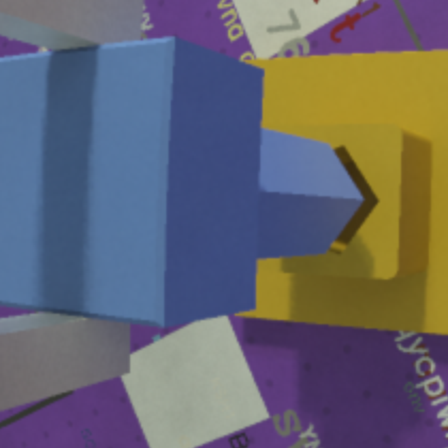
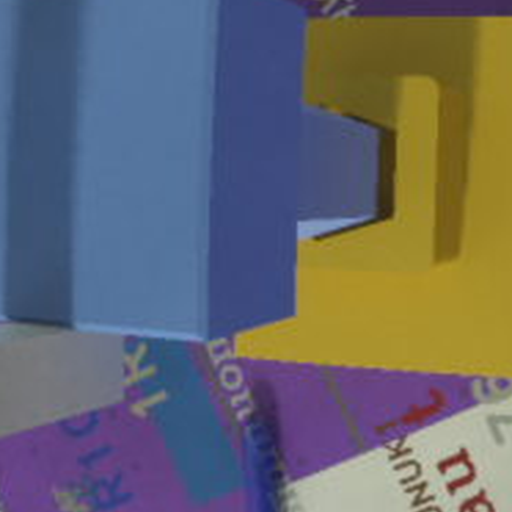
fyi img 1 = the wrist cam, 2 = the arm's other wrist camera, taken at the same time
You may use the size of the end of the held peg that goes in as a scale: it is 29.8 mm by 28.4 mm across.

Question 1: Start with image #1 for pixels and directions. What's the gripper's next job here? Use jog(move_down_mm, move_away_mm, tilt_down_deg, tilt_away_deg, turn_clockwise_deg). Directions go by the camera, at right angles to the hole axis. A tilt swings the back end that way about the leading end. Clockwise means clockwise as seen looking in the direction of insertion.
jog(0.1, 0.4, 0, 0, 0)
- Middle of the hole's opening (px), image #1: (325,199)
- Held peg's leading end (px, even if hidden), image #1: (312,198)
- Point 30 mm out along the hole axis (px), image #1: (276,196)
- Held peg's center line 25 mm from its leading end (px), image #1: (269,195)
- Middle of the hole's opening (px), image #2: (338,172)
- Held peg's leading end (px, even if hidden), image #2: (322,171)
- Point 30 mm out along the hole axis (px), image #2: (290,168)
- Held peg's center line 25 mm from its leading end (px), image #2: (278,168)
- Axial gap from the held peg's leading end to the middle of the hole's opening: 9.9 mm
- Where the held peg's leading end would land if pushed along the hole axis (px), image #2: (336,173)
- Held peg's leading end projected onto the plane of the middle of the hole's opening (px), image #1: (327,199)
